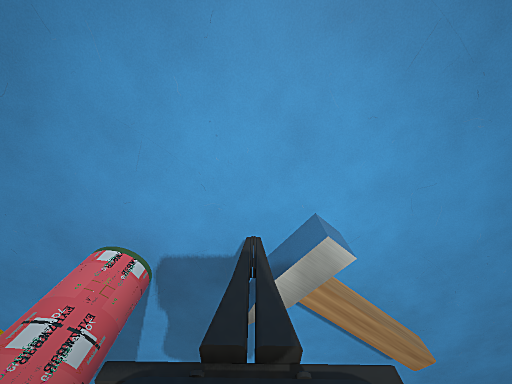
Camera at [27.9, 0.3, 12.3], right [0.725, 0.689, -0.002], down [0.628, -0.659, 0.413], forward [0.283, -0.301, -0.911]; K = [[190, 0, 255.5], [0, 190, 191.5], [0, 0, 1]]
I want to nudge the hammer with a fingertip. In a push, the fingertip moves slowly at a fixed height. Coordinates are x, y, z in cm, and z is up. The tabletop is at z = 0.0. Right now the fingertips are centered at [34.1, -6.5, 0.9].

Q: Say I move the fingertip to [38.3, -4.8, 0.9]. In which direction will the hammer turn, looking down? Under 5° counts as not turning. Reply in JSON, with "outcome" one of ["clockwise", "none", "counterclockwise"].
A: {"outcome": "clockwise"}

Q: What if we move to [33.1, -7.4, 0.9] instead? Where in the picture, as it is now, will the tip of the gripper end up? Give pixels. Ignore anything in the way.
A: [235, 240]
